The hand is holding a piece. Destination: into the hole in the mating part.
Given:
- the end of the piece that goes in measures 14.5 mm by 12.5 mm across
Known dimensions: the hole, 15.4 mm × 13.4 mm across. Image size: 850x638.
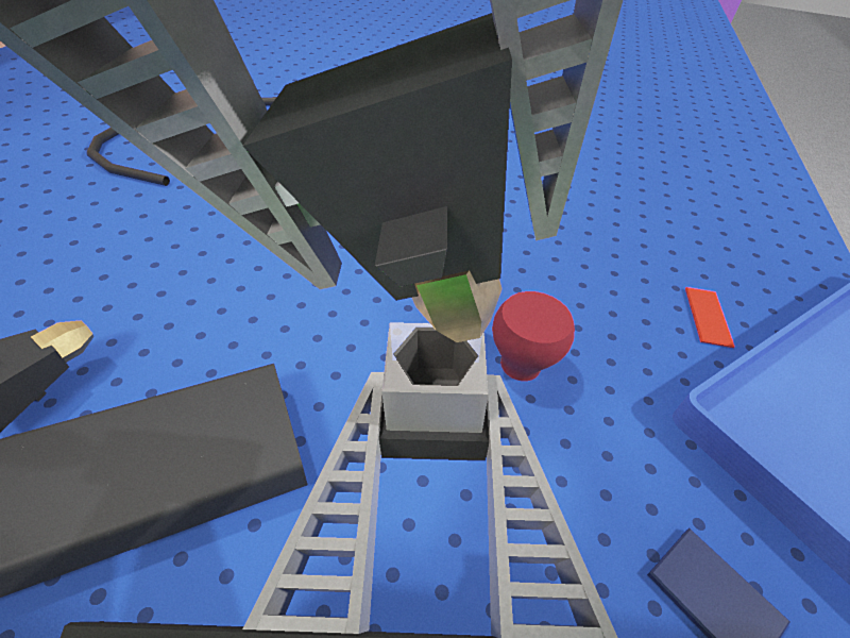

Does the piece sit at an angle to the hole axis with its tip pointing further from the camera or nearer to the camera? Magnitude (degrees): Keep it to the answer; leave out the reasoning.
Nearer, 1 deg

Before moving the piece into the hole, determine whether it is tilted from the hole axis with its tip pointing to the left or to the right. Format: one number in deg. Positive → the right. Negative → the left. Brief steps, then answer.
Tip at (467, 325)
30 mm back along its center line: (411, 169)
If it were straight, that would be at (482, 164)
The difference has a component of 71.2 px to the left
At about 7.85 px/mm, that's 71.2 / 7.85 = 9.1 mm
Its tail end leans asin(9.1 / 30) = 18° that way, so its tip points to the right
Final answer: 18

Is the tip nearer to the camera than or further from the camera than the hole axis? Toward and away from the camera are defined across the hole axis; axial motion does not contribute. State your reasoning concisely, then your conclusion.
Tip at (467, 325), hole at (435, 354)
Gap along the axis ≈ 11.4 mm
Pushed straight in, it lands at (464, 366)
Its miss has a component of 9.8 px nearer to the camera
Scale that way ≈ 4.13 px/mm
Offset = 9.8 / 4.13 = 2.4 mm
Final answer: Nearer

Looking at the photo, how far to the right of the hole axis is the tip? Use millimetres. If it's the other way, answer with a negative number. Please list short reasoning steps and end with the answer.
Tip at (467, 325), hole at (435, 354)
Gap along the axis ≈ 11.4 mm
Pushed straight in, it lands at (464, 366)
Its miss has a component of 28.9 px to the right
Scale that way ≈ 5.25 px/mm
Offset = 28.9 / 5.25 = 5.5 mm
Final answer: 5.5

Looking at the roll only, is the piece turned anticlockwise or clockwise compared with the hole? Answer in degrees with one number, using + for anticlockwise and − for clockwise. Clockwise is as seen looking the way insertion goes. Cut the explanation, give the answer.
0

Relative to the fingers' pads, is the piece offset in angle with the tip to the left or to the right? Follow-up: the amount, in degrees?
0 deg

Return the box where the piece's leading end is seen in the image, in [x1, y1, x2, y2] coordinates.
[447, 310, 489, 341]

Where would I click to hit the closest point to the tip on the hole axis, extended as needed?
(436, 313)

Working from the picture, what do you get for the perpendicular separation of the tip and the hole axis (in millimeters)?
6.0 mm
